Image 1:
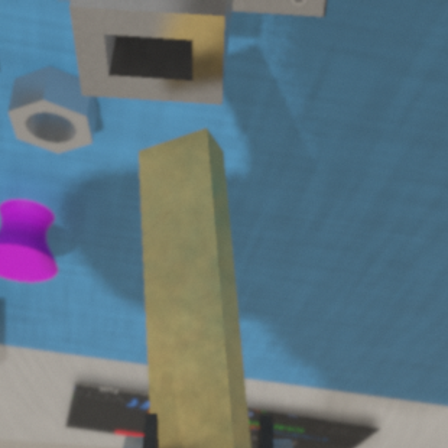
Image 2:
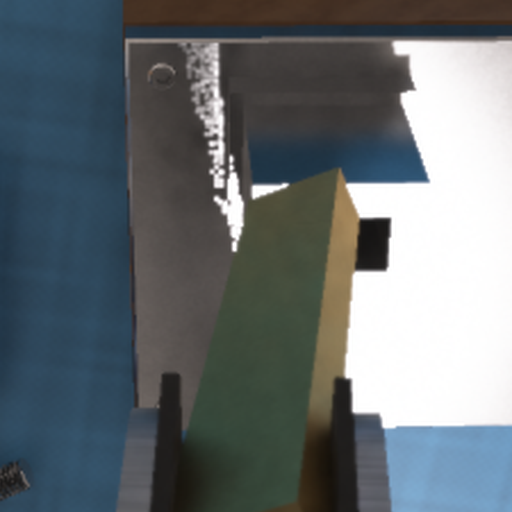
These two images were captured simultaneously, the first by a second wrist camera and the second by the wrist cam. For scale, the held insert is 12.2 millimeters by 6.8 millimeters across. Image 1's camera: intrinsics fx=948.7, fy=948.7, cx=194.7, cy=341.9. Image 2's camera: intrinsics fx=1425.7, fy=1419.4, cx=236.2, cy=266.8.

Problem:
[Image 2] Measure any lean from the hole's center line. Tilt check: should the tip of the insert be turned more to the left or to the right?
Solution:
left
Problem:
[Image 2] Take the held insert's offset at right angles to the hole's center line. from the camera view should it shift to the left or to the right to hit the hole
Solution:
to the right
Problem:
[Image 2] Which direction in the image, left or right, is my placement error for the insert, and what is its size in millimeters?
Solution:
Left, 3.5 mm
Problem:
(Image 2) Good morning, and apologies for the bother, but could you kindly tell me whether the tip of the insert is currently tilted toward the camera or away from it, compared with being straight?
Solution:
Away
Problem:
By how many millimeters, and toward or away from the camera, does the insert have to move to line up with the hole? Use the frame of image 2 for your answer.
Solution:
11.8 mm away from the camera.
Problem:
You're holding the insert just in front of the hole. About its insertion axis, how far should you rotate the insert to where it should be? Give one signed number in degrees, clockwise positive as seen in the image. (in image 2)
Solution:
+24.3°
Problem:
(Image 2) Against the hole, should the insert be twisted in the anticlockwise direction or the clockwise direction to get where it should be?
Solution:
clockwise
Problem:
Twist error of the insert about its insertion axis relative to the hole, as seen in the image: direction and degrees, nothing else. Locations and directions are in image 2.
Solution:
counterclockwise 24.3°
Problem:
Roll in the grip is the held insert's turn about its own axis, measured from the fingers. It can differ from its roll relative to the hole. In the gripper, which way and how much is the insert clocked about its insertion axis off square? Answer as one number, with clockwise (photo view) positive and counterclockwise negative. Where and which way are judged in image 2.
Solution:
-24.2°
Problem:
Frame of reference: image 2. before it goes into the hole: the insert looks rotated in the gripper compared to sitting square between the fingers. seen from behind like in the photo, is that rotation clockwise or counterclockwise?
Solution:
counterclockwise
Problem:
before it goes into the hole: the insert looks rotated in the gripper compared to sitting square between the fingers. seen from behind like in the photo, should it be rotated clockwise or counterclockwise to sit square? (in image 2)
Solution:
clockwise
